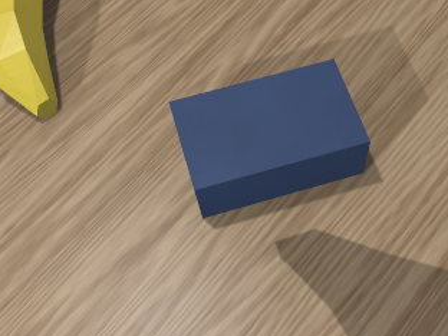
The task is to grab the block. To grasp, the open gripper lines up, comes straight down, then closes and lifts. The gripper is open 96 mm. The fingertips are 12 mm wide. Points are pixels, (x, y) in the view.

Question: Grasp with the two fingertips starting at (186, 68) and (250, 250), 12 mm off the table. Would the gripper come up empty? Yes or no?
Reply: No
